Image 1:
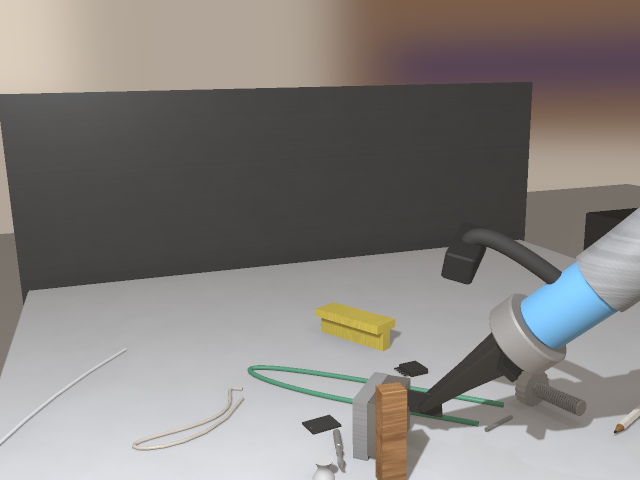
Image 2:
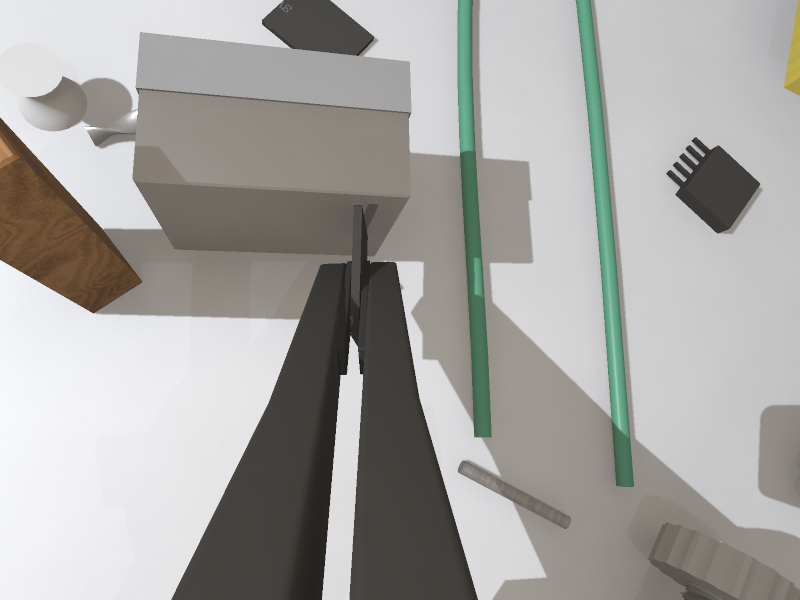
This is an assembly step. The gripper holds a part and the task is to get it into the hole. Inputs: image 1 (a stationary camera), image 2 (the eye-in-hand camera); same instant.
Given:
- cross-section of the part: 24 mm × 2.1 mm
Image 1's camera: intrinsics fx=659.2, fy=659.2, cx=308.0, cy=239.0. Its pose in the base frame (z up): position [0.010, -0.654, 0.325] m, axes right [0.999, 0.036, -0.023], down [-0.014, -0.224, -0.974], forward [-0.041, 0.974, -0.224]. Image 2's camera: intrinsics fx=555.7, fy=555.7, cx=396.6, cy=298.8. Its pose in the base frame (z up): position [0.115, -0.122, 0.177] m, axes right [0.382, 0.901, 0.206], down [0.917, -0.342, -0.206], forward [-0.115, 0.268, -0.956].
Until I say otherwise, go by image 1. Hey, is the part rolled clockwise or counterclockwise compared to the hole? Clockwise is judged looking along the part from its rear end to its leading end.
Counterclockwise

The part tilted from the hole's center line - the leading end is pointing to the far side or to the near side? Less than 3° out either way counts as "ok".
ok

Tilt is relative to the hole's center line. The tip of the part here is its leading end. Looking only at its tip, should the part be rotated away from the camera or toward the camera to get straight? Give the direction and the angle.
Toward the camera, 2°

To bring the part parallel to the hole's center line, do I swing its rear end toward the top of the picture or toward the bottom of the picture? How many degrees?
Up, 1°

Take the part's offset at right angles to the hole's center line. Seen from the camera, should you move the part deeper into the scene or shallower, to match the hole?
Deeper

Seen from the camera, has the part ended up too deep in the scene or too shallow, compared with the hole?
Too shallow
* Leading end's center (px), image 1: (408, 400)
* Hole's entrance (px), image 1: (408, 399)
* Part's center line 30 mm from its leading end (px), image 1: (439, 406)
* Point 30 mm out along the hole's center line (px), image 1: (440, 405)
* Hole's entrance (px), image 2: (366, 221)
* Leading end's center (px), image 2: (361, 221)
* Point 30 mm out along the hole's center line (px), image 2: (367, 332)
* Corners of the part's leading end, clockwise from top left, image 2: (353, 204), (362, 204), (367, 235), (360, 235)
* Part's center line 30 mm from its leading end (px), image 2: (358, 333)
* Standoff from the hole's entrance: 0.2 mm
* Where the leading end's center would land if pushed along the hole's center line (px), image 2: (361, 220)
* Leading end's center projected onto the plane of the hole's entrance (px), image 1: (408, 400)
